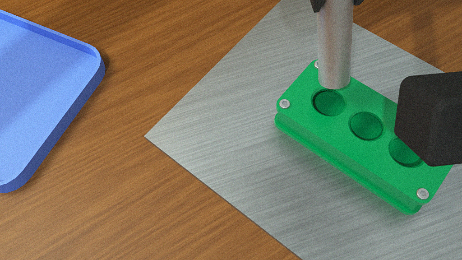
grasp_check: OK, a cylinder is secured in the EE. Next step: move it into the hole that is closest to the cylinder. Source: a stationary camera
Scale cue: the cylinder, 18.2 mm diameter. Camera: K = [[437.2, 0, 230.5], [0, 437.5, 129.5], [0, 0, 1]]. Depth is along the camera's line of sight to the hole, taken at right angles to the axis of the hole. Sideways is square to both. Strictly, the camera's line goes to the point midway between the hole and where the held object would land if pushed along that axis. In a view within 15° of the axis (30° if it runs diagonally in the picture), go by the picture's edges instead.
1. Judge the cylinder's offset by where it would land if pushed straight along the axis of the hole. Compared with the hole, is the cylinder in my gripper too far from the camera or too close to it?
It's too far from the camera.
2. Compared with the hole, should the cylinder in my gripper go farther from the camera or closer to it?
It should go closer to the camera.
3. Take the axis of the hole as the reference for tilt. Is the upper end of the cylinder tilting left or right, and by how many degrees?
Left, 13 degrees
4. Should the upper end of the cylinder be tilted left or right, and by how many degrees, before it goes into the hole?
Right, 13 degrees
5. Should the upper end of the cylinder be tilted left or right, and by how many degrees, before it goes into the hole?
Right, 13 degrees
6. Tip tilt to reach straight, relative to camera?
15° away from the camera.
